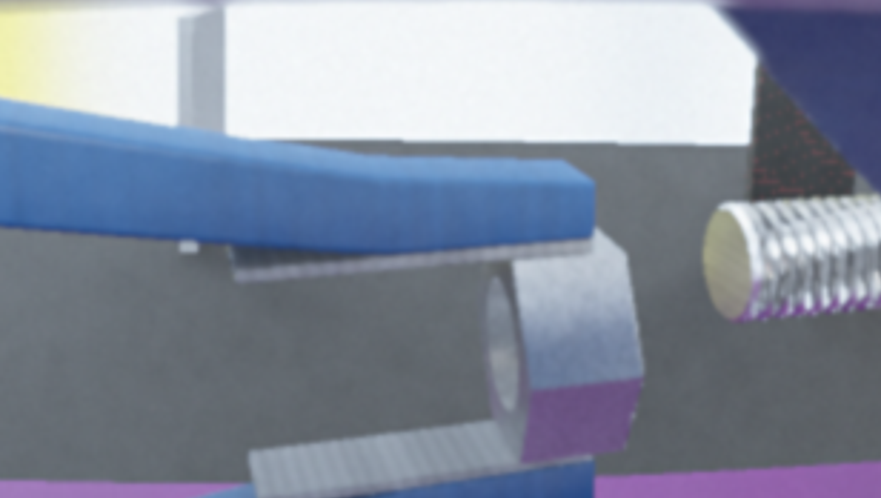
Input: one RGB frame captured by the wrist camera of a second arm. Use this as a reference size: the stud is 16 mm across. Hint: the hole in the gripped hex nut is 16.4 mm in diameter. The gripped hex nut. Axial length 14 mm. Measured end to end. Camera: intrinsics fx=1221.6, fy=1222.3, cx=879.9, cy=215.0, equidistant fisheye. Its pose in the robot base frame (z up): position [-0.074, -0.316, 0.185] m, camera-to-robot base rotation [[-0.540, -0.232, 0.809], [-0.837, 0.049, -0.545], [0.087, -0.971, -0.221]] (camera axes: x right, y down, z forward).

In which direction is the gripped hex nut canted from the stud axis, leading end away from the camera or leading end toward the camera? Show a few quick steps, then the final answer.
Leading end at [606, 333]
10 mm back along its center line: [529, 341]
If it were straight, that would be at [530, 340]
The difference has a component of 1.2 px away from the camera
At about 2.25 px/mm, that's 1.2 / 2.25 = 0.5 mm
Its rear end leans asin(0.5 / 10) = 3° that way, so its leading end points toward the camera
Answer: toward

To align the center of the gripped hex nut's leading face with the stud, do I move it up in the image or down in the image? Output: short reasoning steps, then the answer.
Leading end at [606, 333], stud at [727, 263]
Gap along the axis ≈ 16.6 mm
Pushed straight on, it lands at [724, 322]
Its miss has a component of 58.2 px down in the image
Scale that way ≈ 7.65 px/mm
Offset = 58.2 / 7.65 = 7.6 mm
Answer: up

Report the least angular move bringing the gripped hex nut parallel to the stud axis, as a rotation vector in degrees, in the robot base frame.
[2, 0, 3]

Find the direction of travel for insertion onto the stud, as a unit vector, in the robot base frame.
[0.00, -1.00, 0.00]

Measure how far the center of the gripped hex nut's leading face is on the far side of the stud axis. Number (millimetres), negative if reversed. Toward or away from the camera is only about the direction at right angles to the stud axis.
2.6

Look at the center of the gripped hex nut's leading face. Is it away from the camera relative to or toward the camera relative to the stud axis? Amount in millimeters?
away, 2.6 mm

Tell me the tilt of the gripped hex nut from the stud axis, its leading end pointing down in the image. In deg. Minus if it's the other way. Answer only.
-1
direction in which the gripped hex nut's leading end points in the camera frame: [0.86, -0.07, 0.50]
